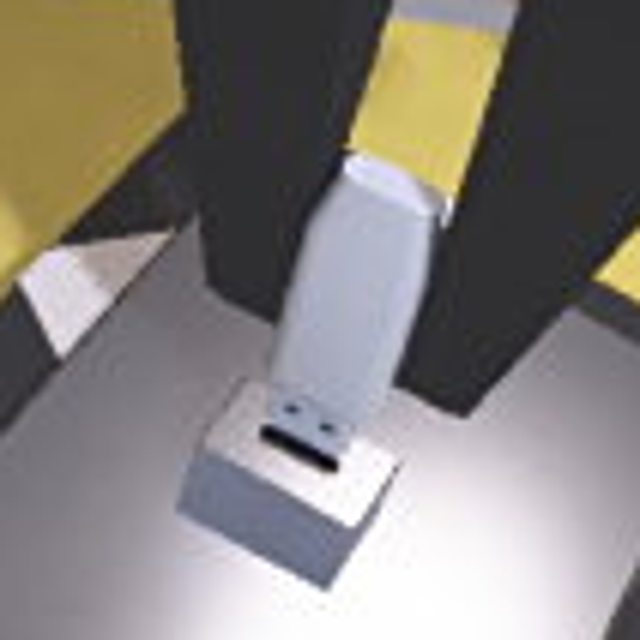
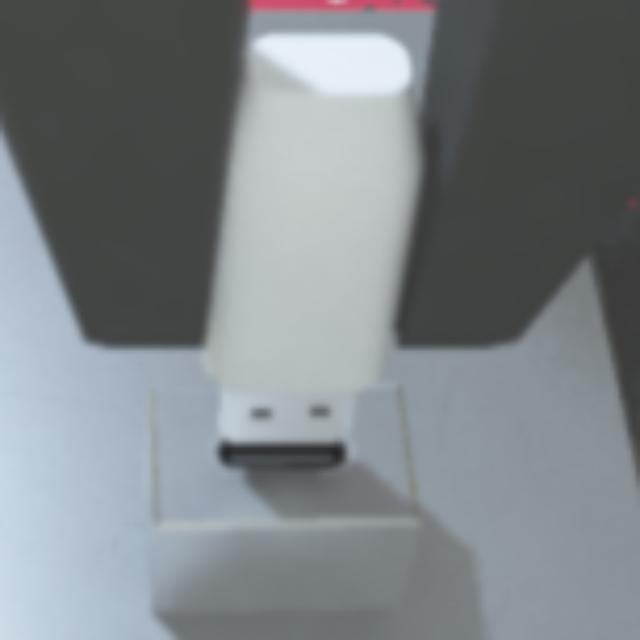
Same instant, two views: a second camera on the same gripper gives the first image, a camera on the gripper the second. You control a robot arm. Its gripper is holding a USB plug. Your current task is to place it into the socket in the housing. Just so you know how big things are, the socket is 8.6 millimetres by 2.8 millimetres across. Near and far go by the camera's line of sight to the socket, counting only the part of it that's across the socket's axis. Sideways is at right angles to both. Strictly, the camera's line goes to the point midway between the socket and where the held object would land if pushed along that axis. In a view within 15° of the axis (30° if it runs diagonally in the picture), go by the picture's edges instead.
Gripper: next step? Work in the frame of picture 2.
It's lined up and straight, so guide it straight in.
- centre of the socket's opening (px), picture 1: (300, 450)
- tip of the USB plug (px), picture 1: (306, 433)
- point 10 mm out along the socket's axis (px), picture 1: (325, 380)
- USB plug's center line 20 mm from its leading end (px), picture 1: (360, 282)
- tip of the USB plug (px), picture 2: (284, 428)
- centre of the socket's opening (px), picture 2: (282, 452)
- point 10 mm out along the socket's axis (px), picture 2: (294, 354)
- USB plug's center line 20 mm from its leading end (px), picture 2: (311, 212)
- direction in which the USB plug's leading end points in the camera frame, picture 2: [0.02, 0.55, 0.83]
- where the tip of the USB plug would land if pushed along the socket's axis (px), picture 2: (281, 451)
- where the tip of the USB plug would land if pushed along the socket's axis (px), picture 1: (300, 451)
